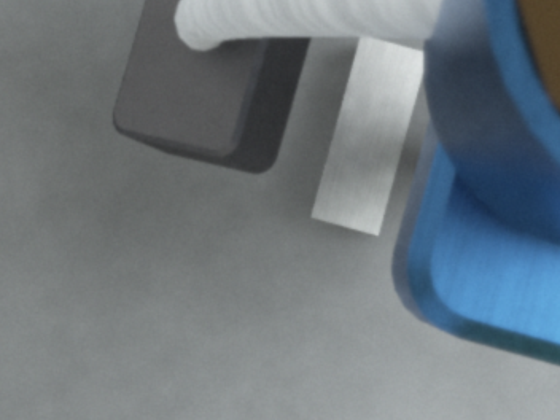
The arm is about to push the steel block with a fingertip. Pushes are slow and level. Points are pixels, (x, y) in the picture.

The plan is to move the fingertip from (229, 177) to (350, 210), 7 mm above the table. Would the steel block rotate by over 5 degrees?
Yes
